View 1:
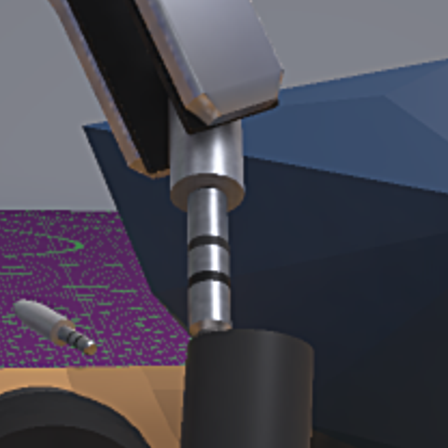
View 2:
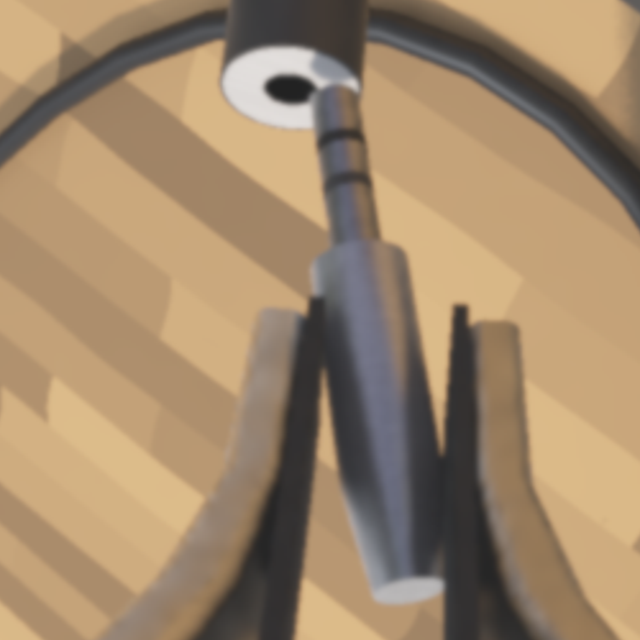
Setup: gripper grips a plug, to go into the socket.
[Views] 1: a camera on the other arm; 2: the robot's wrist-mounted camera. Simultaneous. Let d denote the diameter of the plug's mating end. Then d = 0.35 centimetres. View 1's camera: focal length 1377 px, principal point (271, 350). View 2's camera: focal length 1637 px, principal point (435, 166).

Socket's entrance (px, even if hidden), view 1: (250, 350)
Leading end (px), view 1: (210, 335)
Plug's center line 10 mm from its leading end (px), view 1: (207, 233)
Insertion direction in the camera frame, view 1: [-0.05, 0.95, -0.32]
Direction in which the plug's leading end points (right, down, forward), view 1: [0.04, 0.88, -0.47]
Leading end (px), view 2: (333, 93)
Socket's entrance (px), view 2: (290, 89)
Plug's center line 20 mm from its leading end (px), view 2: (372, 346)
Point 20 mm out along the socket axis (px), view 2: (265, 337)
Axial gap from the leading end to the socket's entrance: 1.8 mm
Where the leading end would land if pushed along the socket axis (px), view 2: (335, 73)
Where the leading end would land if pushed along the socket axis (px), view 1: (208, 355)
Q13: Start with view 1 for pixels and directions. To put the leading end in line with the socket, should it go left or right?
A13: Right
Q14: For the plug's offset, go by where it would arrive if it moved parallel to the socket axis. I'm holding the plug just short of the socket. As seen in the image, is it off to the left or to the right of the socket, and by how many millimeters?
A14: To the left, 3.3 mm
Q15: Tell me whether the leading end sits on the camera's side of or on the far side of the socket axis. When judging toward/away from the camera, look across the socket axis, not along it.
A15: Far side
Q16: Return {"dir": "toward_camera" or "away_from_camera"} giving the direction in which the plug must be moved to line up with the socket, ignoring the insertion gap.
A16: {"dir": "toward_camera"}
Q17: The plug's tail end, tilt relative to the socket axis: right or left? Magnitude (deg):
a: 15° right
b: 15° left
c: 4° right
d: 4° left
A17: d
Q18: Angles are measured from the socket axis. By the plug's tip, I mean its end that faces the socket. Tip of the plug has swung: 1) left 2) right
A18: 2
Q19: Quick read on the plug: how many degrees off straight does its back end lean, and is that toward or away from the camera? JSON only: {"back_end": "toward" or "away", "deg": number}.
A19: {"back_end": "away", "deg": 10}
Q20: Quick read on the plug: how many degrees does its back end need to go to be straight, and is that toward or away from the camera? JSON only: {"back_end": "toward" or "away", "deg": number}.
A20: {"back_end": "toward", "deg": 10}
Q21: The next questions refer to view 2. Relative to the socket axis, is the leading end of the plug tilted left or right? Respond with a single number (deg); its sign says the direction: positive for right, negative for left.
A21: -11
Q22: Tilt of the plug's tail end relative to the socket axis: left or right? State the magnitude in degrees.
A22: 11° right
